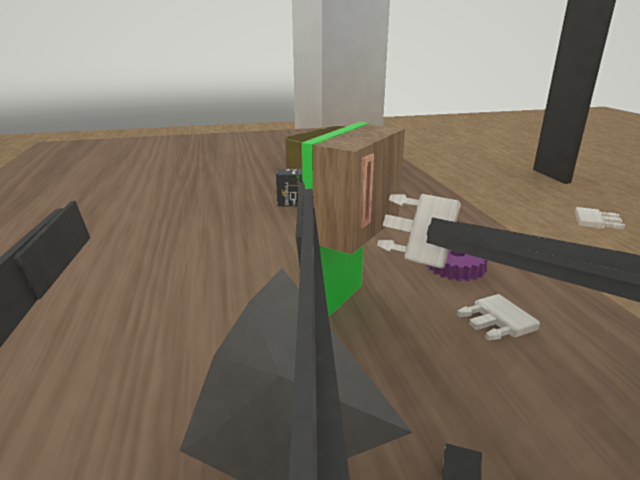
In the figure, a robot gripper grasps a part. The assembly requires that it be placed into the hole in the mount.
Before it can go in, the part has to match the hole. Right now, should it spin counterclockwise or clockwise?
counterclockwise

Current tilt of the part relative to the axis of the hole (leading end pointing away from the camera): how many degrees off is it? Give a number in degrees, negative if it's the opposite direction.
-2.5

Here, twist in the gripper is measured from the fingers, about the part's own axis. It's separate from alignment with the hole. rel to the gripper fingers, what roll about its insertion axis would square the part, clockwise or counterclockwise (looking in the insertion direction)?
counterclockwise

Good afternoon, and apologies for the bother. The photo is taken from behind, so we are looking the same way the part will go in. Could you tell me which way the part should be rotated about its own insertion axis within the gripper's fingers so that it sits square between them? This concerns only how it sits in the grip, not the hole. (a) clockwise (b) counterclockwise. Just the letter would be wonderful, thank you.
b

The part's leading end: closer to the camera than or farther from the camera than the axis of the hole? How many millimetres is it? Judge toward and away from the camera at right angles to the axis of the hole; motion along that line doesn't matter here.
16.1 mm farther

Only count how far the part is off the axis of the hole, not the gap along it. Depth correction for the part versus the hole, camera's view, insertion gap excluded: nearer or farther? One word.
nearer
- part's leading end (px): (384, 220)
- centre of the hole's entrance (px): (368, 191)
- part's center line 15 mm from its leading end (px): (408, 225)
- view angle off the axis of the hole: 65.6 degrees
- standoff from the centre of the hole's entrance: 7.6 mm
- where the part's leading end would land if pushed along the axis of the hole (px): (373, 218)
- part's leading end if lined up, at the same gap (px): (380, 194)
